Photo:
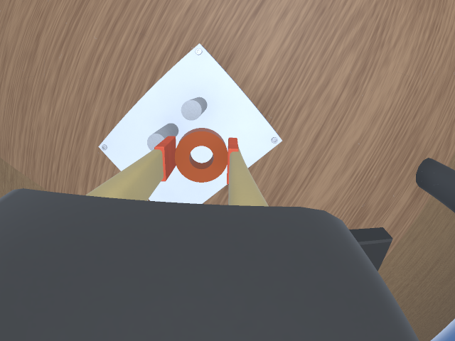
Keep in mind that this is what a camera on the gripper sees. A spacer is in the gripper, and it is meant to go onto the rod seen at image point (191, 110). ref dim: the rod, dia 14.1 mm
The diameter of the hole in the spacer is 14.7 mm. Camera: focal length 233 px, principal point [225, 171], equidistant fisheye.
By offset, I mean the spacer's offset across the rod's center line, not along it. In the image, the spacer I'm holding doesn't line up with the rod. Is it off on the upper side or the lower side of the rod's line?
lower
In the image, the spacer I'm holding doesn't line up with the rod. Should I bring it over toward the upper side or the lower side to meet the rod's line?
upper
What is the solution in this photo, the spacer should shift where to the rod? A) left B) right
A
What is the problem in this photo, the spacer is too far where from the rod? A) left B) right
B
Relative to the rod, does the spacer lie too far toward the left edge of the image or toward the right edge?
It lies too far toward the right edge.
